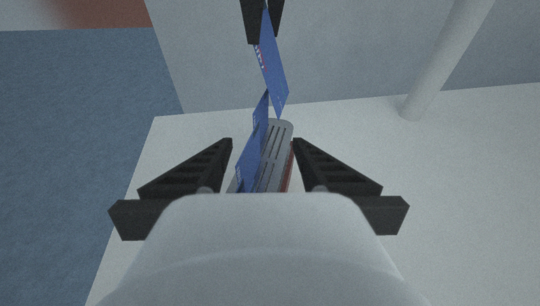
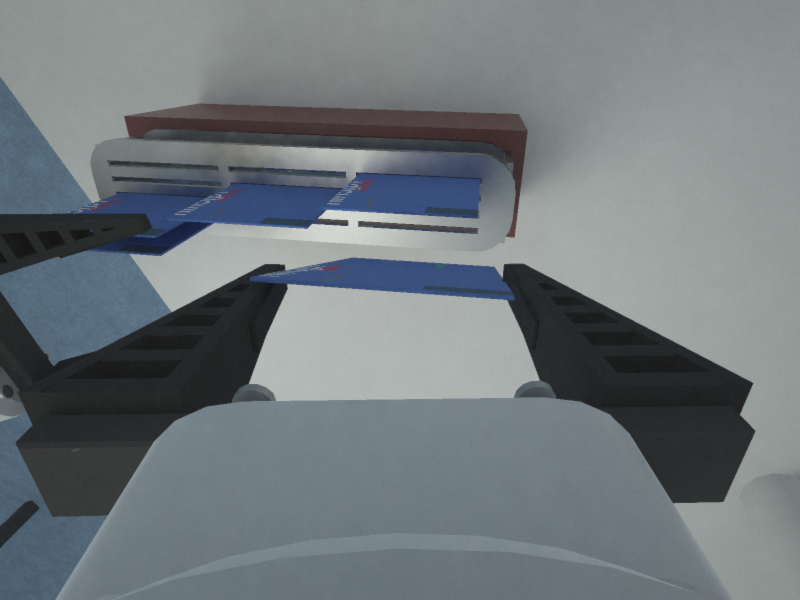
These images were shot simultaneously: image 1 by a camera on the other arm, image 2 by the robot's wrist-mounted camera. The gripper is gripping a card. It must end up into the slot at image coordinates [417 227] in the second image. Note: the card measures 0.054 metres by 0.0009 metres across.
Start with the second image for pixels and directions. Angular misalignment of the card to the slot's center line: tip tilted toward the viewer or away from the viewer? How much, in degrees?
Away, 19 degrees
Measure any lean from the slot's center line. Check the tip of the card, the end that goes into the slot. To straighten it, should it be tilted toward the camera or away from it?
Toward the camera
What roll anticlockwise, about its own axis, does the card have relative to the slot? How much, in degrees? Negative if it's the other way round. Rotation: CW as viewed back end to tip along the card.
0
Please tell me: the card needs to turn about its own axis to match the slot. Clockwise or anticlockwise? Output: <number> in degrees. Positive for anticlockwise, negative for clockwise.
0
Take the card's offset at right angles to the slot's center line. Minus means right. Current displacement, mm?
-7.0 mm
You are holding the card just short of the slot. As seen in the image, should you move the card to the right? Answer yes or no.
No
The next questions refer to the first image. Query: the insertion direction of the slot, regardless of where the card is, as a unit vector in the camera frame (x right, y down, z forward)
[-0.02, 0.70, 0.72]
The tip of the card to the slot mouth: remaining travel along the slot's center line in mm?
43.3 mm
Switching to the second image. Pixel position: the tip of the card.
[422, 263]
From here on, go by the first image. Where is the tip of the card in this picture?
[284, 105]
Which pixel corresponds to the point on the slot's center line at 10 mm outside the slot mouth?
[281, 135]
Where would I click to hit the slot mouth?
[280, 141]
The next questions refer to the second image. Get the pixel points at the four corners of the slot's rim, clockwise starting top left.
[360, 222], [475, 229], [475, 232], [360, 225]
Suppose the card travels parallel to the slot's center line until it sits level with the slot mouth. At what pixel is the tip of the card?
[433, 226]
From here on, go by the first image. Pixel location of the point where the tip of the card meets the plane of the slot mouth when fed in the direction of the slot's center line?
[281, 137]
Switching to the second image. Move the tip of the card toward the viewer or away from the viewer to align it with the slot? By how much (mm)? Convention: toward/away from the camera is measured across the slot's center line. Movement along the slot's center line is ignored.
Away, 3.1 mm
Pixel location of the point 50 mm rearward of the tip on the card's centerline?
[403, 273]
